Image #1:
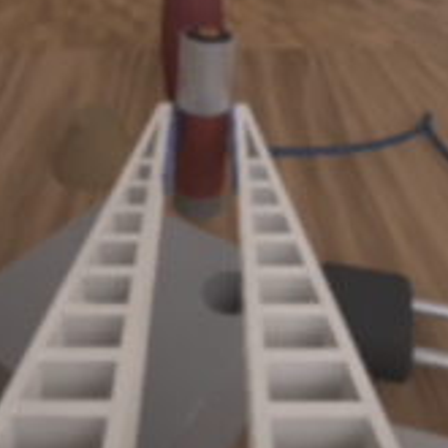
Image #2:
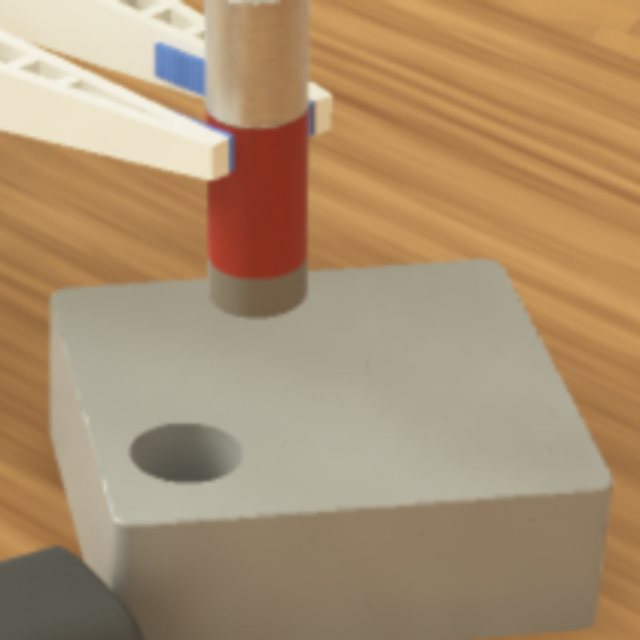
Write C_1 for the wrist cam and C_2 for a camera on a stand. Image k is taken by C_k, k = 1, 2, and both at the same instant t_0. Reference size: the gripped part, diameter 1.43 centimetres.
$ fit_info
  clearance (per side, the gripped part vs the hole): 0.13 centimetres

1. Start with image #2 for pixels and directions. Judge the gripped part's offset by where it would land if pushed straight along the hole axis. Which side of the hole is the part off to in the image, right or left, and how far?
Right, 9.5 mm
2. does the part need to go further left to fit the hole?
yes
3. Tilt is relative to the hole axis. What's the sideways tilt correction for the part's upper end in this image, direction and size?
Right, 2.4°
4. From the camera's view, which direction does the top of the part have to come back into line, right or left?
Right
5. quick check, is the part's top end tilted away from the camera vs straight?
no
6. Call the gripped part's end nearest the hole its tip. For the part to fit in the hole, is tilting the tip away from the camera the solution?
No
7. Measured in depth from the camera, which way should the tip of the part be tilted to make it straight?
Toward the camera
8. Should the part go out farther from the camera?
No
